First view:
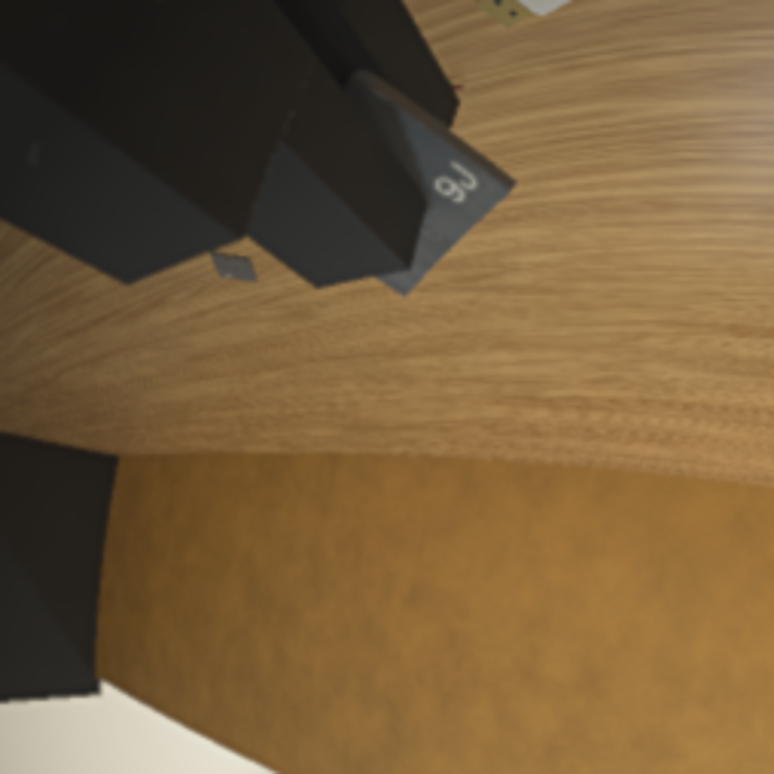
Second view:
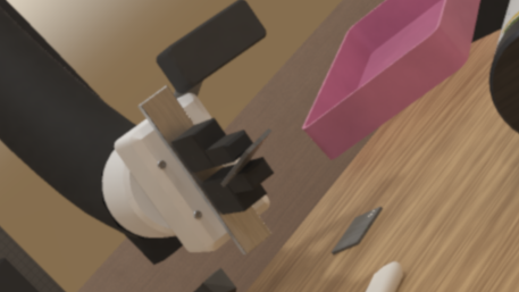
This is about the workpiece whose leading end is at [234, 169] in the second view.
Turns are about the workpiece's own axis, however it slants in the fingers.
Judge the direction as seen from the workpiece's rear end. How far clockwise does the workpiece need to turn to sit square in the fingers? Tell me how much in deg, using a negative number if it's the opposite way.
-19.4

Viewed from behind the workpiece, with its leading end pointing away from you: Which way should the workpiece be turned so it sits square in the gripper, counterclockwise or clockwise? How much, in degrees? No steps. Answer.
counterclockwise, 19.4°

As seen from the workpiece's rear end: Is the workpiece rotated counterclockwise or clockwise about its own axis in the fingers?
clockwise
